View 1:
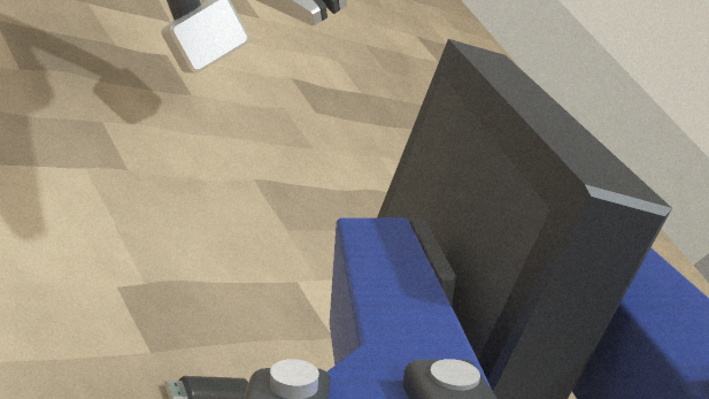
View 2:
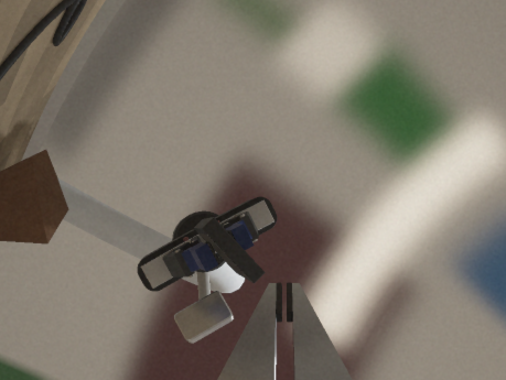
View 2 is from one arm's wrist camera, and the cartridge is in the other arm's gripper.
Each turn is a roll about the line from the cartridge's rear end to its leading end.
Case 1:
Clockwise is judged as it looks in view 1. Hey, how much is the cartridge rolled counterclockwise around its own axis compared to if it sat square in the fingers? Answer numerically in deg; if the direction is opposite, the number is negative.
-15.5
